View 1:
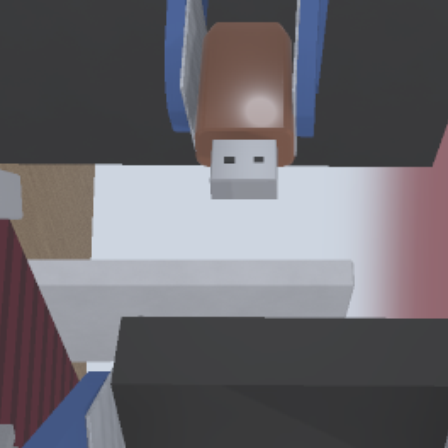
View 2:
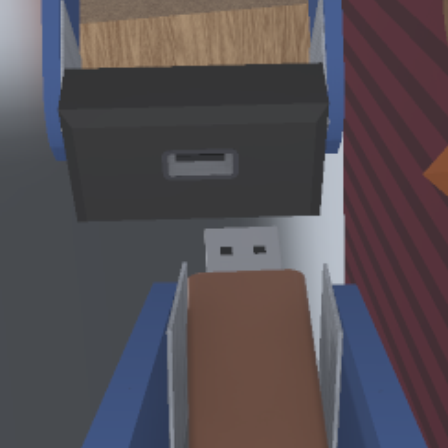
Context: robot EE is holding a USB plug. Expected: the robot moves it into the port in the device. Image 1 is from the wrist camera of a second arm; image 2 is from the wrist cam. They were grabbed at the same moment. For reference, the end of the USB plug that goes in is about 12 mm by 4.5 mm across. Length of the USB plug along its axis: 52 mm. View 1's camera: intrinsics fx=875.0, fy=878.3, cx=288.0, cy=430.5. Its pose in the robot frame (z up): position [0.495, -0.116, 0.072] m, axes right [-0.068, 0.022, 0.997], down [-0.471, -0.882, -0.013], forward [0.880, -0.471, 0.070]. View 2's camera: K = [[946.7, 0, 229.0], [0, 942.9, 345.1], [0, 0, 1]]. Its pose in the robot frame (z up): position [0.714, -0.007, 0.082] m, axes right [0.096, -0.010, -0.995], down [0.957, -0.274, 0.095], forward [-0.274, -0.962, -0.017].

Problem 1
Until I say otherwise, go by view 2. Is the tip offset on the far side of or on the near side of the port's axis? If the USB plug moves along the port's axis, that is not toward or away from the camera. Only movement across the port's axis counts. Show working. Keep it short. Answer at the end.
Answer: View 2: tip at (241, 236), port at (200, 164)
View 1: tip at (243, 190), port at (280, 356)
Let g be the gap along the axis, d the offset away from view 2's camera, and s the offset to the right in view 2
s ≈ 6.8 mm
In view 2 it looks 11.8 mm out along the axis: 0.62 g + 0.78 d - 0.02 s = 11.8
In view 1 it looks 29.6 mm out along the axis: 0.75 g - 0.67 d = 29.6
Solving: g = 31.1 mm, d = -9.4 mm
Final answer: Near side
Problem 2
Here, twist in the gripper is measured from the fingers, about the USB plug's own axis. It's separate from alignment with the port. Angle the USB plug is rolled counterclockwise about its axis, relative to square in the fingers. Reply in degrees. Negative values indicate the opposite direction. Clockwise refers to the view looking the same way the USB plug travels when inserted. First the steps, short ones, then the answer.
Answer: Across its tip, its midline runs from (204, 237) to (277, 235)
Square in the fingers, that would run from (204, 237) to (277, 235)
So it's rolled about 0°
Final answer: 0
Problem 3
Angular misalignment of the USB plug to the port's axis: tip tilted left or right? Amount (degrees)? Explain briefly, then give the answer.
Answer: Tip at (241, 236)
30 mm back along its center line: (252, 377)
If it were straight, that would be at (248, 377)
The difference has a component of 3.3 px right
At about 6.92 px/mm, that's 3.3 / 6.92 = 0.5 mm
Its rear end leans asin(0.5 / 30) = 1° that way, so its tip points left
Final answer: Left, 1 degree
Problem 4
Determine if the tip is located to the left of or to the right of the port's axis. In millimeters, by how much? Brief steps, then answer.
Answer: Tip at (241, 236), port at (200, 164)
Gap along the axis ≈ 31.2 mm
Pushed straight in, it lands at (235, 123)
Its miss has a component of 35.9 px right
Scale that way ≈ 5.25 px/mm
Offset = 35.9 / 5.25 = 6.8 mm
Final answer: Right, 6.8 mm
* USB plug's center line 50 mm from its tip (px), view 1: (247, 41)
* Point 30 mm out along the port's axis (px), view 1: (281, 236)
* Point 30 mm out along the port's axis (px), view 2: (202, 273)
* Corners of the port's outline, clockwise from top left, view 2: (166, 154), (233, 153), (233, 174), (168, 176)
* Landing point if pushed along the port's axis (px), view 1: (237, 316)
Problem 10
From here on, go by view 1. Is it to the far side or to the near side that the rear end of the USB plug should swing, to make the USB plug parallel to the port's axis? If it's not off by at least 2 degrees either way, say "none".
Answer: none
